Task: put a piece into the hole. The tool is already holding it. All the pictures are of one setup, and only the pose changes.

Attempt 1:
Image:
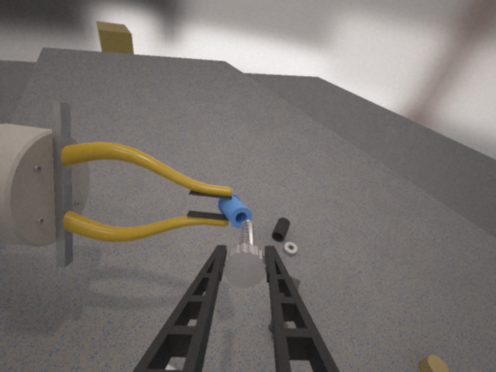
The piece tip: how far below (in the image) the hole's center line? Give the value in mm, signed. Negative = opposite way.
0
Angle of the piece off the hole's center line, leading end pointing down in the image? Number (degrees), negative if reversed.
-0.7
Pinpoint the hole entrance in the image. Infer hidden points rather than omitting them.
(241, 218)
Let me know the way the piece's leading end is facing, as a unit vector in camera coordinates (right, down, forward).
[0.03, -0.28, 0.96]

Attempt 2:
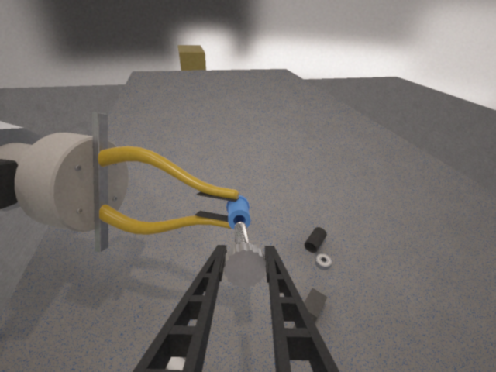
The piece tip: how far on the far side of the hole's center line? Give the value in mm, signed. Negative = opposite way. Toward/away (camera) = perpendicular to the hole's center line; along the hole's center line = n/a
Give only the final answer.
0
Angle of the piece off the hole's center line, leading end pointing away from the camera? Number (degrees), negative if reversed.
-0.3
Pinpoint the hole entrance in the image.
(239, 220)
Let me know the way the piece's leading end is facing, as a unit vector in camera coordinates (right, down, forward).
[-0.08, -0.23, 0.97]

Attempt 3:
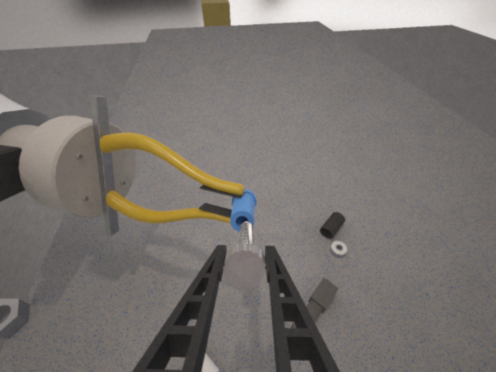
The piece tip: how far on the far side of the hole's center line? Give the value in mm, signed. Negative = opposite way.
3
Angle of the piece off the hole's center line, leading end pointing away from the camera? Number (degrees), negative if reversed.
8.0
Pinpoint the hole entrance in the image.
(242, 221)
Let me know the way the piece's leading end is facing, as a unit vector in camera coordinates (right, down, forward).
[0.02, -0.24, 0.97]

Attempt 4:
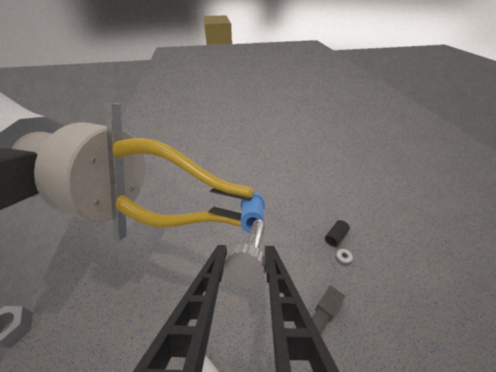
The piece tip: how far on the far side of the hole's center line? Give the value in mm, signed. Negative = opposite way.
0
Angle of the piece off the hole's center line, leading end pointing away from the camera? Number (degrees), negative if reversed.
1.7
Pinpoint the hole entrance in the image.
(252, 223)
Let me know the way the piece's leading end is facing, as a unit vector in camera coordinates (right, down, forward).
[0.20, -0.29, 0.94]

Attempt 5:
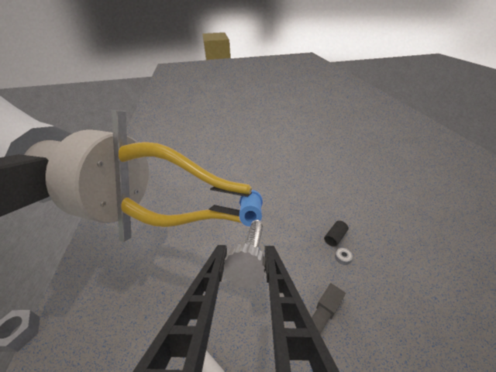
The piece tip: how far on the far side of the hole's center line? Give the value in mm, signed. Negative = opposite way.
1
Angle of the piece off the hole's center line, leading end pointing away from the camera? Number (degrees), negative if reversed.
-0.4
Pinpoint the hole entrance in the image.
(250, 216)
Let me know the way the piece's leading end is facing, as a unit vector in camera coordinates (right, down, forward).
[0.17, -0.28, 0.95]

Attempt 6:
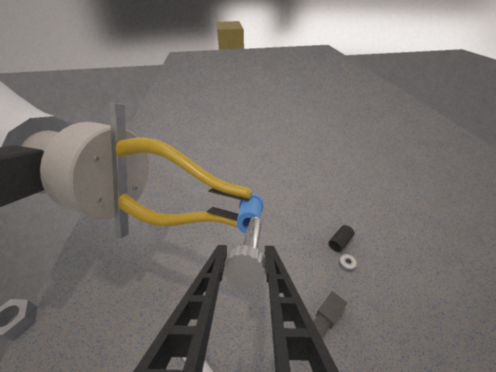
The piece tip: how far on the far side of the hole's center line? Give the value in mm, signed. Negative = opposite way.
-2
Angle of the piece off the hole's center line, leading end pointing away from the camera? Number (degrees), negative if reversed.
-3.2
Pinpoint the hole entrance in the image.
(248, 223)
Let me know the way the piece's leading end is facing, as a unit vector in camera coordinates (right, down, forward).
[0.15, -0.35, 0.93]
